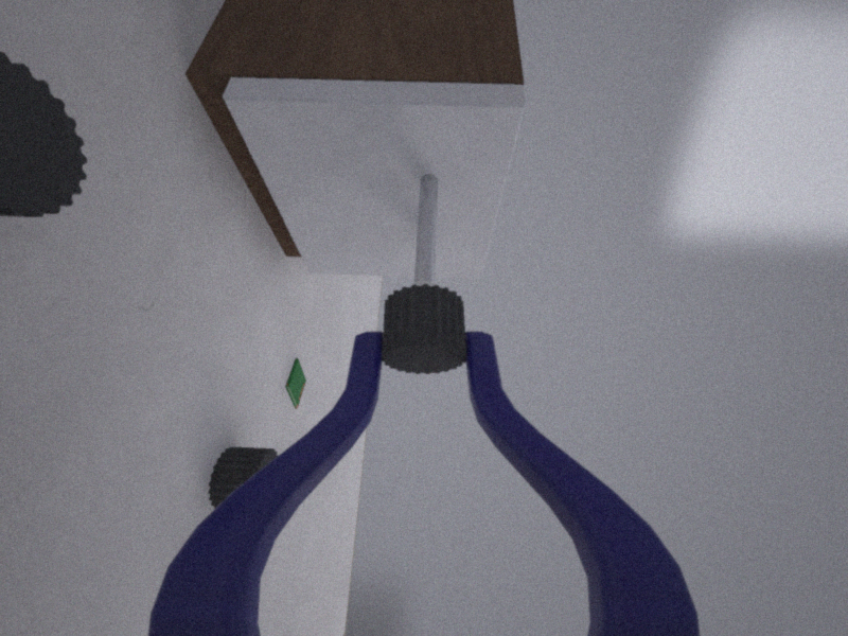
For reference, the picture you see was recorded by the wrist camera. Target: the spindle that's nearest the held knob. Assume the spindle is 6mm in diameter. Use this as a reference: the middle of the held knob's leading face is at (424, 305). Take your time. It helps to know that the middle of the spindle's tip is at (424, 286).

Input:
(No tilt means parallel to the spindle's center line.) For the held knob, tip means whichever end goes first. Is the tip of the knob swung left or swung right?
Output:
It's swung left.

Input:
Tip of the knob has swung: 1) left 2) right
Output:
1

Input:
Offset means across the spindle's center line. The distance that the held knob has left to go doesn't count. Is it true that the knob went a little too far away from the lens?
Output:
No

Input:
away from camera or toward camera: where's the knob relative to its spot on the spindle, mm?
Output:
toward camera, 4.7 mm

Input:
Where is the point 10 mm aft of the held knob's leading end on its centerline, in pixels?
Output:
(424, 339)

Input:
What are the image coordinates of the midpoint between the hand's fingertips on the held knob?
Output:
(424, 336)

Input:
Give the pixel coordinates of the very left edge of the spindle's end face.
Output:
(413, 285)

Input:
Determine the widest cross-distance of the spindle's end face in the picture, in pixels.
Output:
21

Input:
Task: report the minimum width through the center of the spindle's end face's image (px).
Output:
11

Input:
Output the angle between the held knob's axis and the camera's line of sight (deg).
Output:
60.9

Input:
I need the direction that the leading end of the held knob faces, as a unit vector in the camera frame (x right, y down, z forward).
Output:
[0.00, -0.89, 0.46]

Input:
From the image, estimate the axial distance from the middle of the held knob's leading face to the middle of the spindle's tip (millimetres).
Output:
8.7

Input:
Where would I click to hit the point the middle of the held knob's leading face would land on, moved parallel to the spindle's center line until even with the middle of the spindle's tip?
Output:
(425, 277)

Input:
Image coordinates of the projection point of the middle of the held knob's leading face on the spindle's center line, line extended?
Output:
(422, 313)

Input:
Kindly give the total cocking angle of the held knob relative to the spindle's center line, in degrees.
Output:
2.4
